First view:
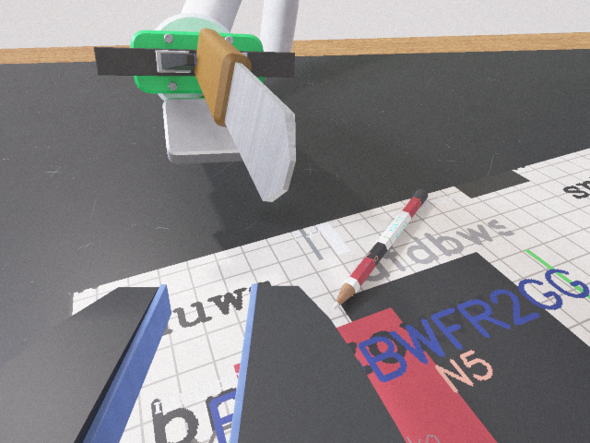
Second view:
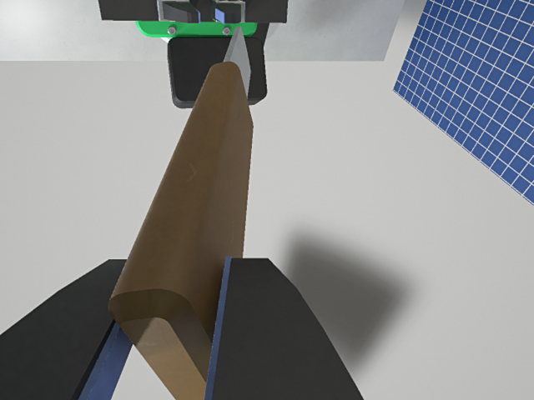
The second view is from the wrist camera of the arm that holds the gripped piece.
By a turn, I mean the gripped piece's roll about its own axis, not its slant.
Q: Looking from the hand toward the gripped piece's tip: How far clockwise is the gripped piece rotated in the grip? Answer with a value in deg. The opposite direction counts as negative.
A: -12

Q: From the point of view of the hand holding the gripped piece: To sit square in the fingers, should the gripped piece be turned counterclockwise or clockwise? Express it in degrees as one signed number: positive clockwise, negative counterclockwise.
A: 12
